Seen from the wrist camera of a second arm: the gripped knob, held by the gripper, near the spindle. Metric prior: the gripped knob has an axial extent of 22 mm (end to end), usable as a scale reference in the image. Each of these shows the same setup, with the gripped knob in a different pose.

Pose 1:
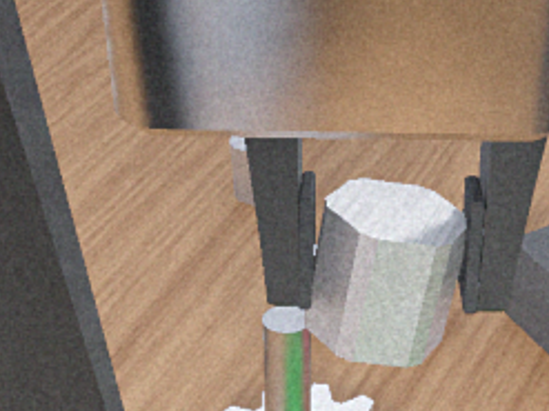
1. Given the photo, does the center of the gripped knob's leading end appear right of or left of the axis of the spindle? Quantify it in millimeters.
Right, 14.4 mm
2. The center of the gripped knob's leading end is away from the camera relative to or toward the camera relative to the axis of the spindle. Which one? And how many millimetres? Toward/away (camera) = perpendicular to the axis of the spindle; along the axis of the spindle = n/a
Toward, 6.2 mm
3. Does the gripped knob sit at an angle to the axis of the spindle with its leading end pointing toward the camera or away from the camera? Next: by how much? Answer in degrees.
Toward, 4.0°
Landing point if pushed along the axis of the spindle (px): [371, 341]

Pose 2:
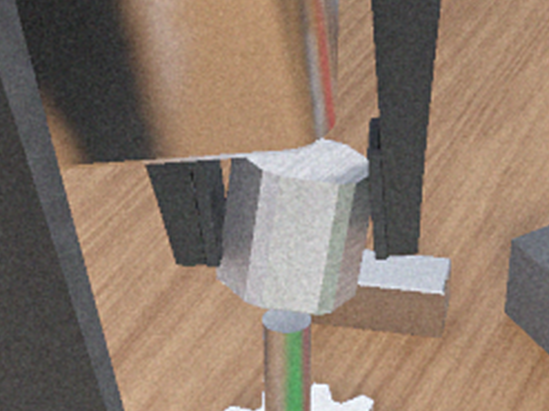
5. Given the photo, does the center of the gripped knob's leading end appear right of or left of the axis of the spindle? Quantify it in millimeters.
0.0 mm
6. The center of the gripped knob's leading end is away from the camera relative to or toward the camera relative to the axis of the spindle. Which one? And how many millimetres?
Toward, 1.6 mm
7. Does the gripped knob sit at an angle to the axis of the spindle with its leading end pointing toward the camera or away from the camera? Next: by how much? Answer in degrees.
Toward, 8.6°
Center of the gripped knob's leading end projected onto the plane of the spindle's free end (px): [286, 324]

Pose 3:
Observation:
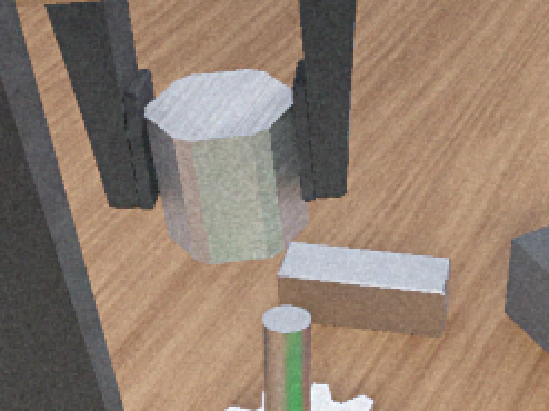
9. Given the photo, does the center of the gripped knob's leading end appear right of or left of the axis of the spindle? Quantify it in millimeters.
Left, 7.5 mm
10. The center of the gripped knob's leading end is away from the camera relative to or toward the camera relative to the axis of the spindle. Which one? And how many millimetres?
Away, 3.4 mm
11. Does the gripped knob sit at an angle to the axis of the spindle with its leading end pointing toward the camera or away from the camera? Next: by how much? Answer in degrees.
Away, 2.8°
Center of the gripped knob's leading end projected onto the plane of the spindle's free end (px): [242, 308]

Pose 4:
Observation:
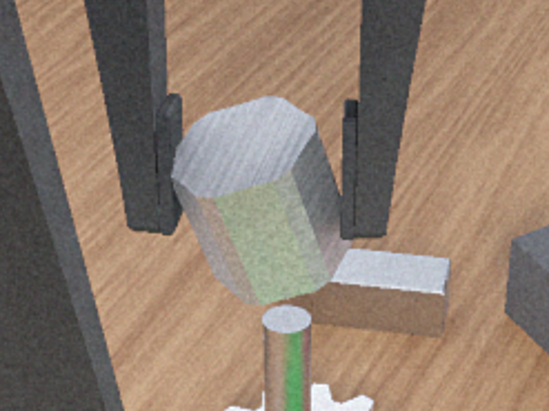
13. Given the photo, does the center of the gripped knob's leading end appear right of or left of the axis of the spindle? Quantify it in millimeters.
Left, 0.2 mm
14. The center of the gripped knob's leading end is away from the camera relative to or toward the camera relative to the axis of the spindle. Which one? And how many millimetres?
Toward, 4.7 mm
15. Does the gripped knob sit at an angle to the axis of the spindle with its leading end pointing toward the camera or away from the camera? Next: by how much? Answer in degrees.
Away, 9.4°
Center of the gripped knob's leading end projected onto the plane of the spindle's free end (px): [285, 334]
